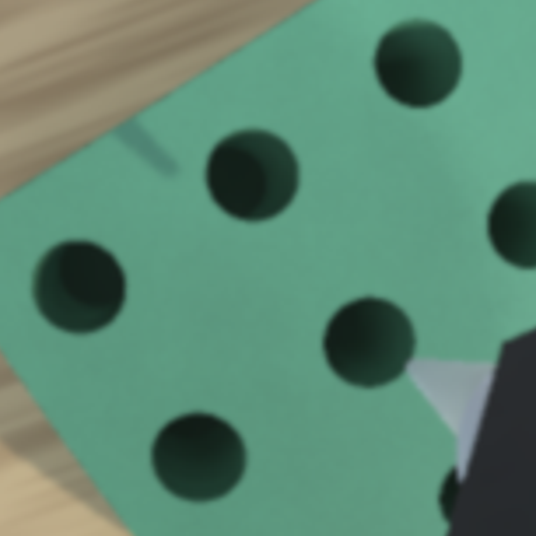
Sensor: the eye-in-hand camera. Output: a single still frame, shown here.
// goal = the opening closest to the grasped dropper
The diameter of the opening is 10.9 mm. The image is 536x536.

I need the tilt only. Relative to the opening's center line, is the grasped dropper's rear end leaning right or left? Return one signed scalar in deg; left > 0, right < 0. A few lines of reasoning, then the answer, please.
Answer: Tip at (416, 368)
20 mm back along its center line: (475, 399)
If it were straight, that would be at (476, 400)
The difference has a component of 0.5 px left
At about 12.47 px/mm, that's 0.5 / 12.47 = 0.0 mm
Its rear end leans asin(0.0 / 20) = 0° that way
Answer: 0
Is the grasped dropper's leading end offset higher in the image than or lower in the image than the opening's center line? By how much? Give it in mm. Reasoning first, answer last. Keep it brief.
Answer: Tip at (416, 368), opening at (369, 342)
Gap along the axis ≈ 23.2 mm
Pushed straight in, it lands at (369, 342)
Its miss has a component of 0.7 px up in the image
Scale that way ≈ 8.45 px/mm
Offset = 0.7 / 8.45 = 0.1 mm
Answer: higher, 0.1 mm
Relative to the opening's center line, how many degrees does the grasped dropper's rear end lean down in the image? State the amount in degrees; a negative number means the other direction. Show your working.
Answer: Tip at (416, 368)
20 mm back along its center line: (475, 399)
If it were straight, that would be at (476, 400)
The difference has a component of 1.3 px up in the image
At about 12.32 px/mm, that's 1.3 / 12.32 = 0.1 mm
Its rear end leans asin(0.1 / 20) = 0° that way
Answer: 0
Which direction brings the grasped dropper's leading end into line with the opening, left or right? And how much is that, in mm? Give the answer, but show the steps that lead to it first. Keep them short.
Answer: Tip at (416, 368), opening at (369, 342)
Gap along the axis ≈ 23.2 mm
Pushed straight in, it lands at (369, 342)
Its miss has a component of 0.1 px left
Scale that way ≈ 8.61 px/mm
Offset = 0.1 / 8.61 = 0.0 mm
Answer: 0.0 mm
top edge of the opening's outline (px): (369, 296)
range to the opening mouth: 13.1 cm
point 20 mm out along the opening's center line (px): (409, 364)
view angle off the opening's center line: 13°
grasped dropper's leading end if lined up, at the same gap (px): (416, 369)
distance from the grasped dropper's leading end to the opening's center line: 0.1 mm
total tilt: 0°
